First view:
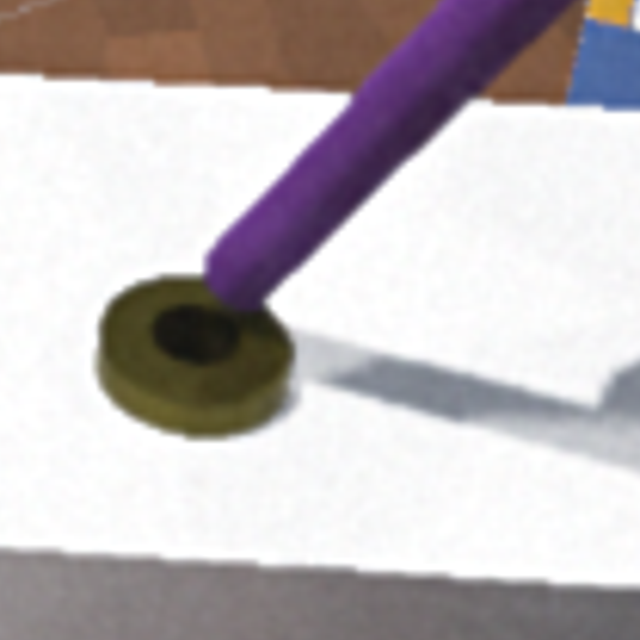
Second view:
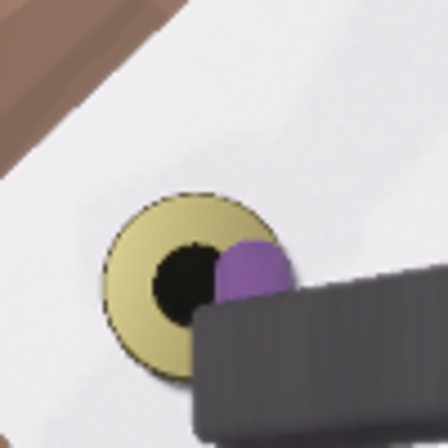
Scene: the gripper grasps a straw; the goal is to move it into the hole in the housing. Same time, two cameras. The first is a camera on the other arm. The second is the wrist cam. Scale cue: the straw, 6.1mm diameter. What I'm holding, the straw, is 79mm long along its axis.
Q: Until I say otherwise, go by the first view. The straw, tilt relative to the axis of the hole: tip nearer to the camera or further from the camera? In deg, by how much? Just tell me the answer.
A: further, 12°

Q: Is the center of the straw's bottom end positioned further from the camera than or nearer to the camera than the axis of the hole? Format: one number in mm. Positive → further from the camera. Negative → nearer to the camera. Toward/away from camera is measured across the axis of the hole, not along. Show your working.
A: Tip at (237, 275), hole at (195, 334)
Gap along the axis ≈ 3.1 mm
Pushed straight in, it lands at (232, 306)
Its miss has a component of 34.4 px further from the camera
Scale that way ≈ 8.79 px/mm
Offset = 34.4 / 8.79 = 3.9 mm
Answer: 3.9

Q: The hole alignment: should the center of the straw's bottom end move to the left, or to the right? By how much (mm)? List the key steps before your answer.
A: Tip at (237, 275), hole at (195, 334)
Gap along the axis ≈ 3.1 mm
Pushed straight in, it lands at (232, 306)
Its miss has a component of 32.1 px to the right
Scale that way ≈ 13.49 px/mm
Offset = 32.1 / 13.49 = 2.4 mm
Answer: left, 2.4 mm

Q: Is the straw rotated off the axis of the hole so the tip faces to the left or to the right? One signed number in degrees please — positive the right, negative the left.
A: -23

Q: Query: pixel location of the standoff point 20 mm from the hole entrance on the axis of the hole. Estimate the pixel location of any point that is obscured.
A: (228, 121)

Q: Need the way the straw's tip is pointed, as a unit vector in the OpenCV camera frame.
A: [-0.35, 0.57, 0.74]

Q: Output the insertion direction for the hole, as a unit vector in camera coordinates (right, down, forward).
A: [-0.02, 0.82, 0.57]

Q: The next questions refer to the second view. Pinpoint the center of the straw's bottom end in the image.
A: (254, 278)

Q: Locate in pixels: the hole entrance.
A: (196, 286)

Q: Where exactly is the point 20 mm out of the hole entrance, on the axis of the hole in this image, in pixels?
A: (179, 238)

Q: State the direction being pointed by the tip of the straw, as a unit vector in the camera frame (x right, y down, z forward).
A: [-0.05, -0.44, 0.90]

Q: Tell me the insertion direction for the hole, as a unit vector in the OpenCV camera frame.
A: [0.00, 0.00, 1.00]

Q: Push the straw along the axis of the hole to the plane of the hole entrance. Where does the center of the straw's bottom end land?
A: (255, 284)

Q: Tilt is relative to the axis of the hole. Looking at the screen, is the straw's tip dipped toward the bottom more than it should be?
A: No
